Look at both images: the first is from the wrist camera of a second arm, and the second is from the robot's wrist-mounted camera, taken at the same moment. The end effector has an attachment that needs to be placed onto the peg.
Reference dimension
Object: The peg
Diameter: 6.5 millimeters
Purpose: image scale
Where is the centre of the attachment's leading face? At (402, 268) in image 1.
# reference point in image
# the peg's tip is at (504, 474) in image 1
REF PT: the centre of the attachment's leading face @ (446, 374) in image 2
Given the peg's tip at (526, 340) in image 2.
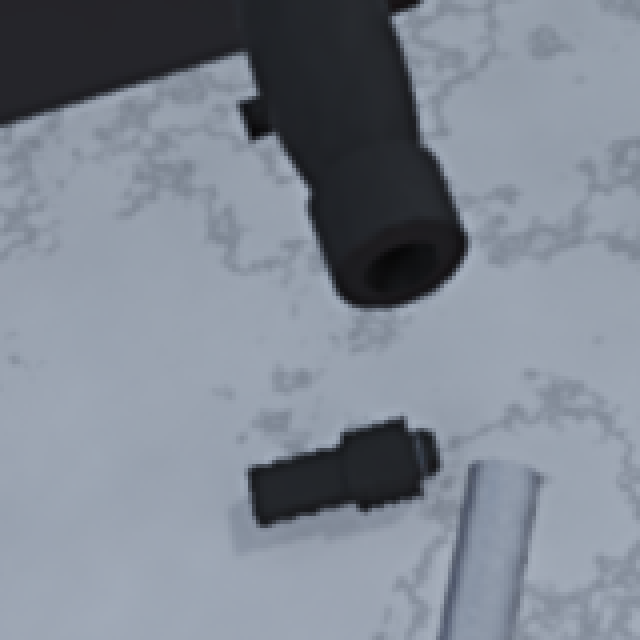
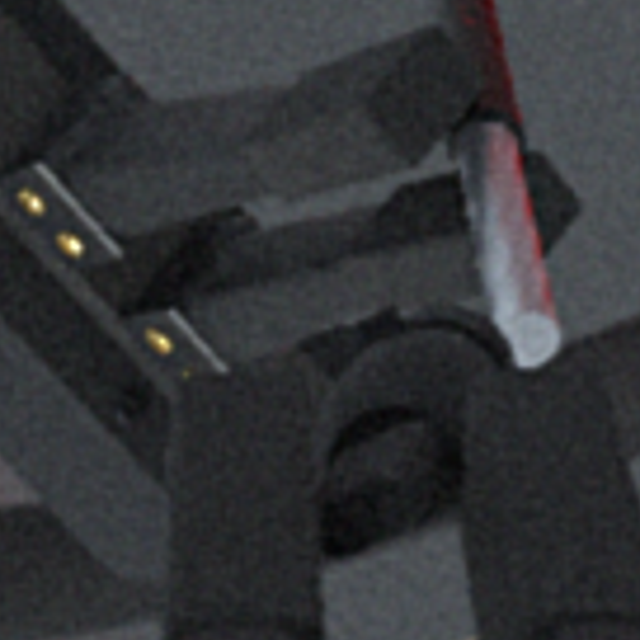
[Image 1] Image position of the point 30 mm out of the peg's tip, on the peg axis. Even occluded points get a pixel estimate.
(560, 165)
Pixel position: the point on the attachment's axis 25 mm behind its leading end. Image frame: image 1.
(320, 45)
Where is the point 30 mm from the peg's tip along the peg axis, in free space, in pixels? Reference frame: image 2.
(566, 542)
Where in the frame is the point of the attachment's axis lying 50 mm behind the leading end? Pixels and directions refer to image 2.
(370, 504)
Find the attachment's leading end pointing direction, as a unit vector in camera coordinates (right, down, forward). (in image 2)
[0.17, -0.19, 0.97]
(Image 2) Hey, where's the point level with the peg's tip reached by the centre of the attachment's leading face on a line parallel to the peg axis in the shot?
(431, 273)
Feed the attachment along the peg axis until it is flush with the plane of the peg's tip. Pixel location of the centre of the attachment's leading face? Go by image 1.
(368, 439)
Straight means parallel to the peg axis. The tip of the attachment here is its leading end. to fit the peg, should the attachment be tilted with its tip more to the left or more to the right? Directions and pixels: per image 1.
left
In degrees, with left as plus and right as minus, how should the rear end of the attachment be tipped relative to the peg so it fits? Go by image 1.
-27°
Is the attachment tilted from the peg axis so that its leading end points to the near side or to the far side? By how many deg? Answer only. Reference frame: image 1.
Near side, 8 degrees
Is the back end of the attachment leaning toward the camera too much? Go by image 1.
No
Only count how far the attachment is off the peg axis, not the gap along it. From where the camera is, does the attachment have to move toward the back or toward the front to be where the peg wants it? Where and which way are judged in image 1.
back
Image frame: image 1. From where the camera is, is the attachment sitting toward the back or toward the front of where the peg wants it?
front
